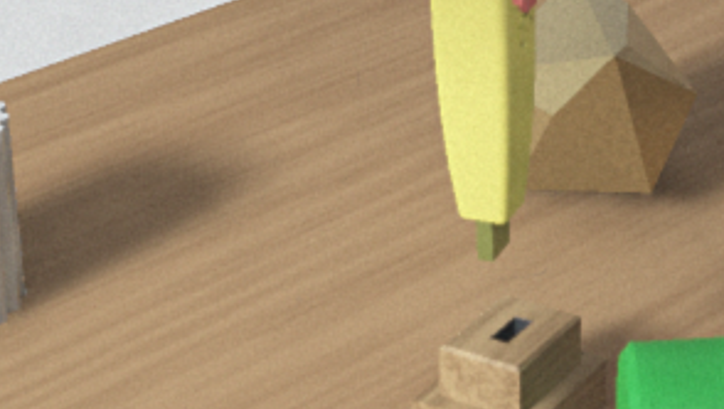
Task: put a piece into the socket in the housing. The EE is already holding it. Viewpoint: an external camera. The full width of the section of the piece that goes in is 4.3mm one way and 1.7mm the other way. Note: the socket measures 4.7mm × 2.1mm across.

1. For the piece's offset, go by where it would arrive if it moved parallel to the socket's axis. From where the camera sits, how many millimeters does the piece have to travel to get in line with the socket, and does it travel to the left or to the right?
1.6 mm, to the right

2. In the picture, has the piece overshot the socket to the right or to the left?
It has overshot to the left.

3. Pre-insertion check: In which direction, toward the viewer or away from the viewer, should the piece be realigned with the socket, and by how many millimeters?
Away from the viewer, 3.1 mm

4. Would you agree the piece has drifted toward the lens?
Yes
